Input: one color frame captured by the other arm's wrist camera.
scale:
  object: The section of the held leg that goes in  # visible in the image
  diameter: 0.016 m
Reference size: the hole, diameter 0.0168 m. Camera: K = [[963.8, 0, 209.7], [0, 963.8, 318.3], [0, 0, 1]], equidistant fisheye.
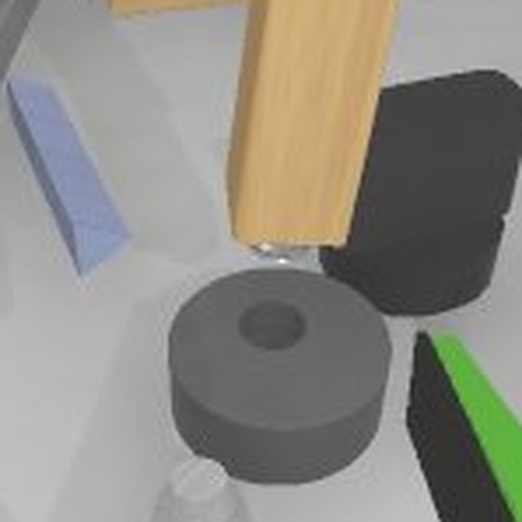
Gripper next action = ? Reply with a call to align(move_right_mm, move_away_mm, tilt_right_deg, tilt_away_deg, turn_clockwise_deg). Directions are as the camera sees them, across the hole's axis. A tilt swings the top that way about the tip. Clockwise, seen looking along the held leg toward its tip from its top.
align(-0.3, 0.1, -6, 1, 0)
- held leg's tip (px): [277, 241]
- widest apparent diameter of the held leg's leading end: 64 px
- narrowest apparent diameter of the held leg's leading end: 42 px
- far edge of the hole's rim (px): [273, 301]
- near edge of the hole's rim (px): [271, 350]
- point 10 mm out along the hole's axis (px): [273, 295]
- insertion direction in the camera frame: [0.01, 0.71, 0.70]
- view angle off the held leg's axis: 49°
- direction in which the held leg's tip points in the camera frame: [-0.09, 0.69, 0.72]
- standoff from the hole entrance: 27 mm
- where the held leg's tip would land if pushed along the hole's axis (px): [273, 325]
